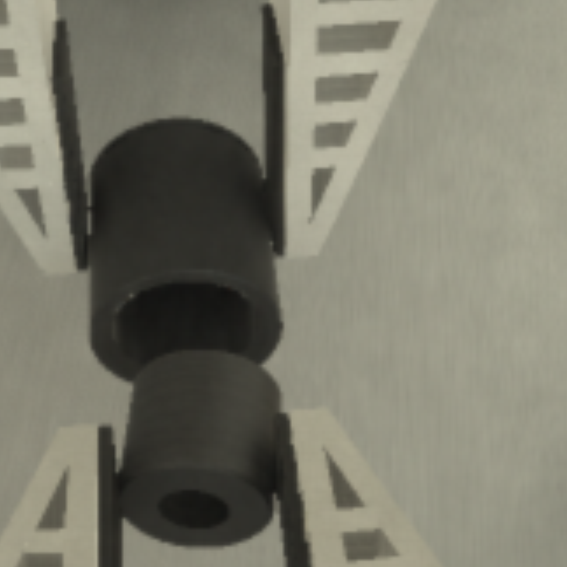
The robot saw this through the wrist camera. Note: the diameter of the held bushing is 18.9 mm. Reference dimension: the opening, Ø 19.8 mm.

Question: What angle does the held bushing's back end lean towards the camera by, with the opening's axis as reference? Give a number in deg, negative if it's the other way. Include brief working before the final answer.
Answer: If it were straight, the held bushing would be seen about 53° from end-on
It's seen about 52° from end-on
Its back end leans 53 - 52 = 1° towards the camera, so its leading end points away from the camera
Final answer: 1
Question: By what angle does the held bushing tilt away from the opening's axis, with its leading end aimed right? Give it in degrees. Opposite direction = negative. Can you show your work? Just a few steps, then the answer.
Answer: Leading end at (207, 396)
10 mm back along its center line: (199, 460)
If it were straight, that would be at (212, 461)
The difference has a component of 12.2 px left
At about 8.26 px/mm, that's 12.2 / 8.26 = 1.5 mm
Its back end leans asin(1.5 / 10) = 9° that way, so its leading end points right
Final answer: 9
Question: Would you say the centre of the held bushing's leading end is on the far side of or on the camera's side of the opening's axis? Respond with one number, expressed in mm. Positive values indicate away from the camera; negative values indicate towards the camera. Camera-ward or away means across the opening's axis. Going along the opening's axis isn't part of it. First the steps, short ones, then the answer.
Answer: Leading end at (207, 396), opening at (186, 336)
Gap along the axis ≈ 13.7 mm
Pushed straight in, it lands at (200, 315)
Its miss has a component of 19.3 px towards the camera
Scale that way ≈ 4.73 px/mm
Offset = 19.3 / 4.73 = 4.1 mm
Final answer: -4.1
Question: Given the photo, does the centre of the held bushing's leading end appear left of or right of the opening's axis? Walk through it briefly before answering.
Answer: Leading end at (207, 396), opening at (186, 336)
Gap along the axis ≈ 13.7 mm
Pushed straight in, it lands at (200, 315)
Its miss has a component of 16.2 px right
Scale that way ≈ 7.46 px/mm
Offset = 16.2 / 7.46 = 2.2 mm
Final answer: Right
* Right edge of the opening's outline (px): (258, 330)
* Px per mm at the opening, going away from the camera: 4.6
